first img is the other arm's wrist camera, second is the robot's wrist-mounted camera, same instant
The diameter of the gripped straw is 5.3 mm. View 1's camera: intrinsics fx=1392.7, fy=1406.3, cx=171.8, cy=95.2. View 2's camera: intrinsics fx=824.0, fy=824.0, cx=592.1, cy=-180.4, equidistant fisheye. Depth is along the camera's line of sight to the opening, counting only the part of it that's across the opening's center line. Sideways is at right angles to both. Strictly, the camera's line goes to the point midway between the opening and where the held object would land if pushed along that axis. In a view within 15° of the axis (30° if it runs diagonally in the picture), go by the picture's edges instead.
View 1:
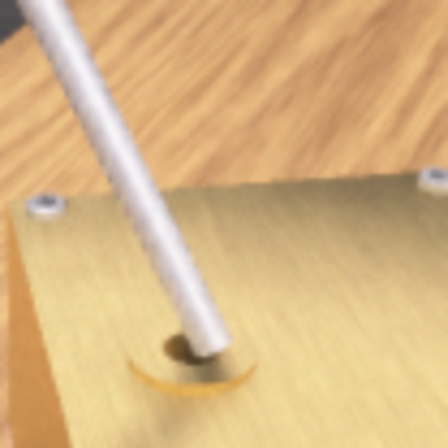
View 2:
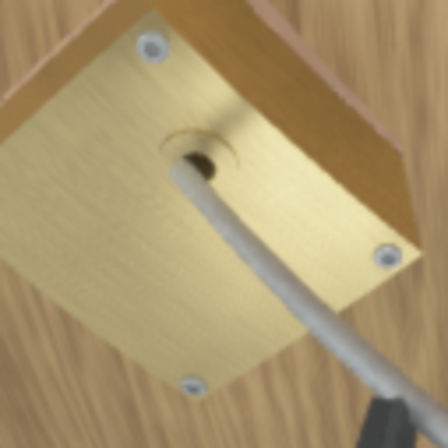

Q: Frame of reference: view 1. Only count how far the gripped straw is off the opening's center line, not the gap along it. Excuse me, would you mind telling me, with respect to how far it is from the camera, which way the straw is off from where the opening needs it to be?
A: Too near the camera
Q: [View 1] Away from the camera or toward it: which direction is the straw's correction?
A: Away from the camera.
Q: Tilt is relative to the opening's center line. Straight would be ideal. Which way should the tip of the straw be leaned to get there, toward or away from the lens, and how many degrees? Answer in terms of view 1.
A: Away from the lens, 13.7°
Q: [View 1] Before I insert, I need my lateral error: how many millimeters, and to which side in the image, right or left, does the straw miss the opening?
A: 2.9 mm, right
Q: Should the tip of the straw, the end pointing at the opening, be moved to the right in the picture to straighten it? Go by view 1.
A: No
